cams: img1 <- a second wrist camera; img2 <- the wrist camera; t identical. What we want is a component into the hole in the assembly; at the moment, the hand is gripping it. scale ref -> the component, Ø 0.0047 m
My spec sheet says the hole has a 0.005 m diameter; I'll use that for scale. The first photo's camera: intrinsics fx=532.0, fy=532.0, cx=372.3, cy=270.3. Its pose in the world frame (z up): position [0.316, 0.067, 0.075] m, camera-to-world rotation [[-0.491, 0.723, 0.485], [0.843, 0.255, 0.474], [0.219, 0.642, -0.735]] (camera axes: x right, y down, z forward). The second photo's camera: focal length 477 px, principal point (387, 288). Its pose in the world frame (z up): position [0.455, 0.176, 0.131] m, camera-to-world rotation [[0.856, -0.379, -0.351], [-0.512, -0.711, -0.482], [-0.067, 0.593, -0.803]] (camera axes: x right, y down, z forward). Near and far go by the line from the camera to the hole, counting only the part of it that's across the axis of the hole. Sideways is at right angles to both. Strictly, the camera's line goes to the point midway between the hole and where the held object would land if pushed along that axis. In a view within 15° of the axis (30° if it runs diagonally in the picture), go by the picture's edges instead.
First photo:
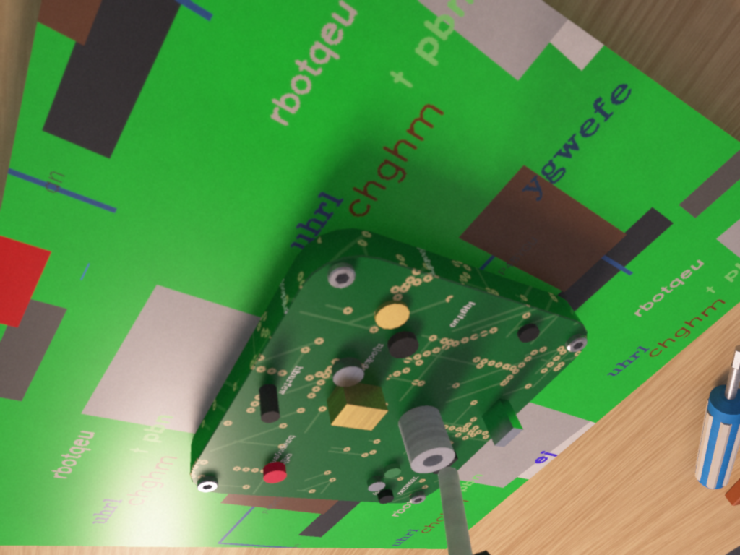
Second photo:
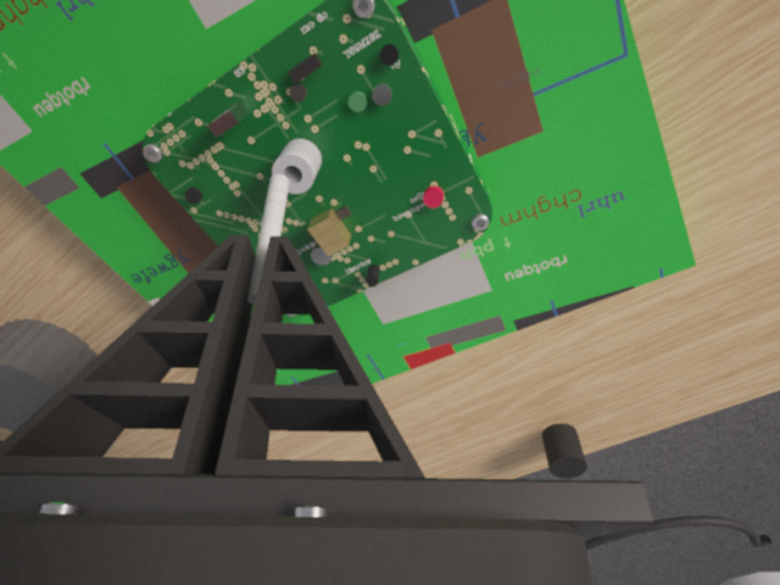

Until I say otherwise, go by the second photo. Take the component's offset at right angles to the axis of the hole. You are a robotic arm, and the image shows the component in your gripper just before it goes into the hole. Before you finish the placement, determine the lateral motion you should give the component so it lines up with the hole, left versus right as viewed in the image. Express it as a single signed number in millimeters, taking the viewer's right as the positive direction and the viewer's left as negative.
+2.0 mm
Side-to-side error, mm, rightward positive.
-2.0 mm
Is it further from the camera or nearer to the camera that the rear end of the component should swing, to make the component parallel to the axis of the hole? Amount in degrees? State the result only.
Nearer, 16°
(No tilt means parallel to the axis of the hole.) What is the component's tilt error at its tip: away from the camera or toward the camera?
The tip is off by 16° toward the camera.
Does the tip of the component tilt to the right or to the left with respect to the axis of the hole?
Left
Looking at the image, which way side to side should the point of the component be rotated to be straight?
Right
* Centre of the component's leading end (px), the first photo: (448, 474)
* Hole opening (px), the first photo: (433, 460)
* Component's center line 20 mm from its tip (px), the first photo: (460, 552)
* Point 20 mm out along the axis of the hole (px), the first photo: (462, 547)
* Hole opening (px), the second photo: (292, 174)
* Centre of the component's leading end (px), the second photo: (279, 181)
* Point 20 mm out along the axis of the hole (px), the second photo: (273, 210)
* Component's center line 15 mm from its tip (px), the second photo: (271, 227)
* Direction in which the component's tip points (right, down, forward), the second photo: [0.01, -0.85, 0.53]
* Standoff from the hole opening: 4.6 mm
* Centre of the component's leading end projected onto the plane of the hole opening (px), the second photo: (284, 173)
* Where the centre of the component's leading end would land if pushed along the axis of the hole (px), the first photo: (441, 456)
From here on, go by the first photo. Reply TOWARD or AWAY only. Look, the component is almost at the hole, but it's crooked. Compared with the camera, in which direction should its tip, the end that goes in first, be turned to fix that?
TOWARD
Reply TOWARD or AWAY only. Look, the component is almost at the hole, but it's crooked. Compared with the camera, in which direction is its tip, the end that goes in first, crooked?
AWAY
